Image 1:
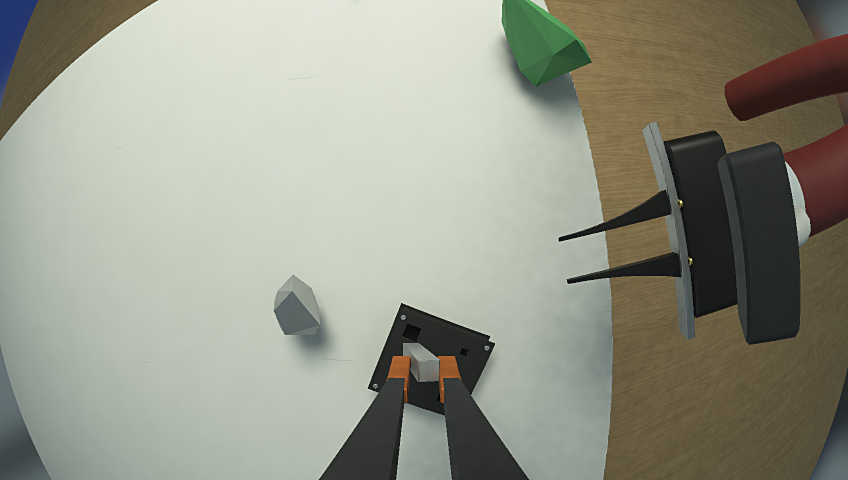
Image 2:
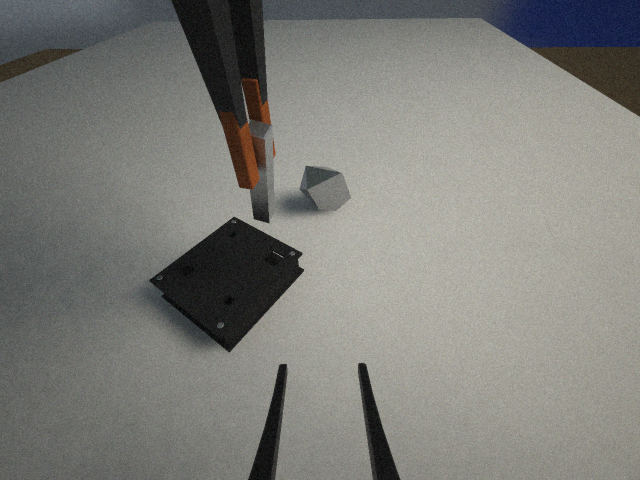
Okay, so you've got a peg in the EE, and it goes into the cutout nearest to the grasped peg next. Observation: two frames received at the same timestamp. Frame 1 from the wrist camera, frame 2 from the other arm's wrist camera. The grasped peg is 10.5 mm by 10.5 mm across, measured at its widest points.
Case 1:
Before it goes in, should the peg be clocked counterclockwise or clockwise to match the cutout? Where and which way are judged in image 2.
clockwise
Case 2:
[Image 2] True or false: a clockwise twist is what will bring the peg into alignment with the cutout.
True
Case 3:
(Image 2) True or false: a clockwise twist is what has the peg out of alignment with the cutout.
False
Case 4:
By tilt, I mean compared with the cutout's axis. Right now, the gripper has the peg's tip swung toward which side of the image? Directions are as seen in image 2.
Left
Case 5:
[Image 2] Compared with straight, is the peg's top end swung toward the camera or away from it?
The top end is swung toward the camera.
